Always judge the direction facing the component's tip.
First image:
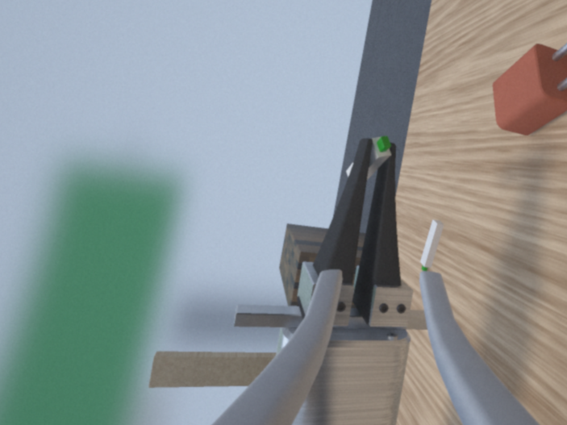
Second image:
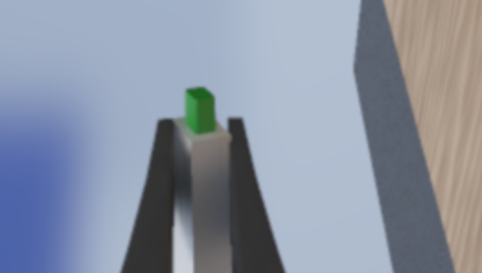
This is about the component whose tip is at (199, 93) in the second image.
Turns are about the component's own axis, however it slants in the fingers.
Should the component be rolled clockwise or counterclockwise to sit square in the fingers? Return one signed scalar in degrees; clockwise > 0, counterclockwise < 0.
21
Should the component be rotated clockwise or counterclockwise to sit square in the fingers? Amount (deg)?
Clockwise, 21 deg
